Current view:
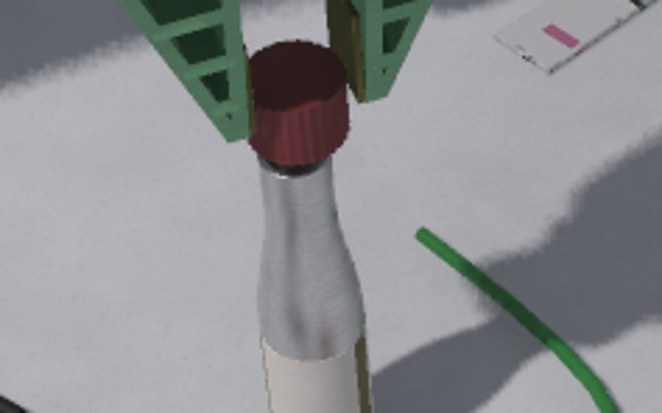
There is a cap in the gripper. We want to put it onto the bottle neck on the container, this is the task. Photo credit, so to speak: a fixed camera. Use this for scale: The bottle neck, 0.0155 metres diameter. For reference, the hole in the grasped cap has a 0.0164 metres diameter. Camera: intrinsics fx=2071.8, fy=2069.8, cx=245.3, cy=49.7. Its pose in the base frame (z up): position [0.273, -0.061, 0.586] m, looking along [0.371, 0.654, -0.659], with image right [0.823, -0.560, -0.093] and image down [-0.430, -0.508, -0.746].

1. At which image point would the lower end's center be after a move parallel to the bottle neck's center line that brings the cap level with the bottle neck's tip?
[301, 163]
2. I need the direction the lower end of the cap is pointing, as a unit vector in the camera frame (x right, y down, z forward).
[0.09, 0.75, 0.66]
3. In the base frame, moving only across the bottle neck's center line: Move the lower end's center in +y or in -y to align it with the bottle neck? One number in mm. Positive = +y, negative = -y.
+4.0
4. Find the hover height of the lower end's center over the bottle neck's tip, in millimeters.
10.0 mm
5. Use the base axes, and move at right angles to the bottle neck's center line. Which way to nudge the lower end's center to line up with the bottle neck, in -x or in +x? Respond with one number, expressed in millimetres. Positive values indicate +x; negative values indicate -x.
+0.9
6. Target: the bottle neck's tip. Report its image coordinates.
[293, 151]
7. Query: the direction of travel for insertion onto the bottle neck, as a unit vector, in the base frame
[0.00, 0.00, -1.00]
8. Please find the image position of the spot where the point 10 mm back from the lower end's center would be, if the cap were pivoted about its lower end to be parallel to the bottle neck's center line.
[293, 92]
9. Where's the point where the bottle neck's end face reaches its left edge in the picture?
[256, 155]
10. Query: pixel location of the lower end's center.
[297, 128]
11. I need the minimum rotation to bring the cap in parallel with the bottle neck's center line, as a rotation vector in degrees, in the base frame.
[0, 0, 0]
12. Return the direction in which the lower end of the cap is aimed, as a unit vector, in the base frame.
[0.00, 0.00, -1.00]
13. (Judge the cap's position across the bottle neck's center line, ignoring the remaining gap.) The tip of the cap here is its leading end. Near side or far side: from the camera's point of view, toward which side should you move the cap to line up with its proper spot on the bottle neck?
Far side
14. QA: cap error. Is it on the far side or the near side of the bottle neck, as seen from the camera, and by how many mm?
Near side, 3.9 mm
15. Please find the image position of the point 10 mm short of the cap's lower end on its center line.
[293, 92]
